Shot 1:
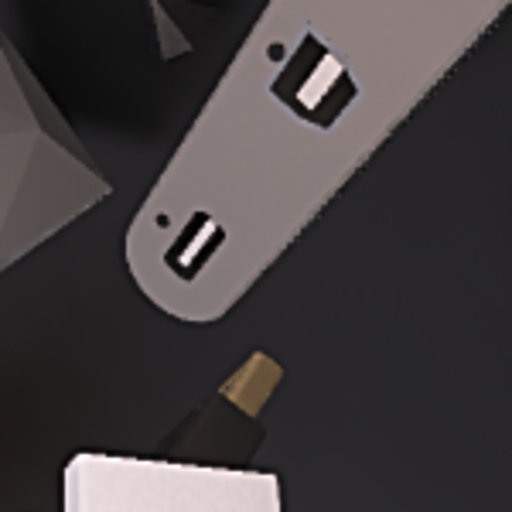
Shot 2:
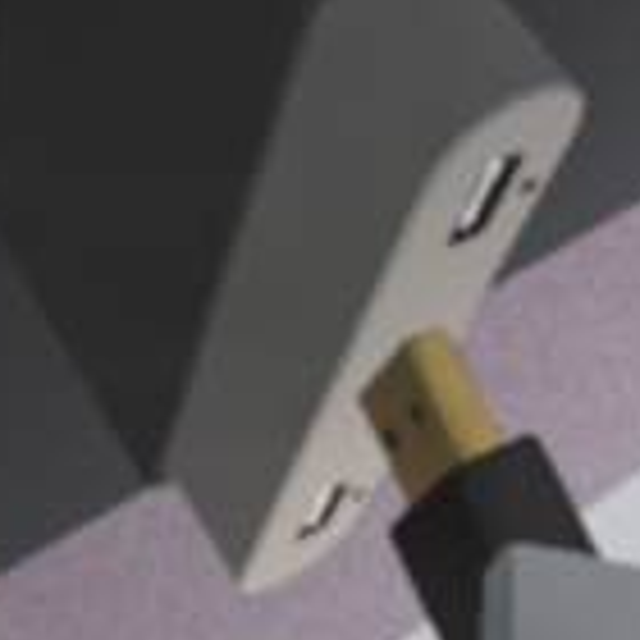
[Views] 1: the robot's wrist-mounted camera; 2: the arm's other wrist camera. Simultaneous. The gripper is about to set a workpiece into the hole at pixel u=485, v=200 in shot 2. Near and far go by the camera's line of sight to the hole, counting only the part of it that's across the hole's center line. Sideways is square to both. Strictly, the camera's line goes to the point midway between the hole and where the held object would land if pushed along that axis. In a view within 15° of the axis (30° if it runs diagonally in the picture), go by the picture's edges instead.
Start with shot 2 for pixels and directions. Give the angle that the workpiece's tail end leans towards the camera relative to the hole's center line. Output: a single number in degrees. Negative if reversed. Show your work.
Tip at [399, 361]
10 mm back along its center line: [453, 471]
If it were straight, that would be at [468, 458]
The difference has a component of 2.5 px farther from the camera
At about 3.11 px/mm, that's 2.5 / 3.11 = 0.8 mm
Its tail end leans asin(0.8 / 10) = 5° that way, so its tip points closer to the camera
Answer: -5
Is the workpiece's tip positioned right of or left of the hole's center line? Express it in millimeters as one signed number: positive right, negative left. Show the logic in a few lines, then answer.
Tip at [399, 361], hole at [485, 200]
Gap along the axis ≈ 10.9 mm
Pushed straight in, it lands at [329, 263]
Its miss has a component of 162.3 px left
Scale that way ≈ 11.29 px/mm
Offset = 162.3 / 11.29 = 14.4 mm
Answer: -14.4
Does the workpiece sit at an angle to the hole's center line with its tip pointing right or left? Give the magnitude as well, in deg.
right, 9°
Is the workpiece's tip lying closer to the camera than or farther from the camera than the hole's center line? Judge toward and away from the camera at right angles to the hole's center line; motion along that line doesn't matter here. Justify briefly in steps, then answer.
Shot 2: tip at [399, 361], hole at [485, 200]
Shot 1: tip at [247, 385], hole at [193, 247]
Let g be the gap along the axis, d the offset away from shot 2's camera, and s the offset to the right in shot 2
s ≈ -14.4 mm
In shot 2 it looks 6.1 mm out along the axis: 0.93 g + 0.38 d + 0.02 s = 6.1
In shot 1 it looks 6.9 mm out along the axis: 0.77 g - 0.48 d + 0.43 s = 6.9
Solving: g = 10.9 mm, d = -9.8 mm
Answer: closer
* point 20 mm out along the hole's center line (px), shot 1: [103, 337]
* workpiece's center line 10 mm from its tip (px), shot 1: [213, 434]
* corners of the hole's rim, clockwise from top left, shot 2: [487, 163], [529, 148], [483, 234], [442, 250]
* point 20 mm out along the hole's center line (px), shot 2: [615, 364]
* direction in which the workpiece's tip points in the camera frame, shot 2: [-0.48, -0.82, 0.31]
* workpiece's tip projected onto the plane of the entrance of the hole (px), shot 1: [291, 334]
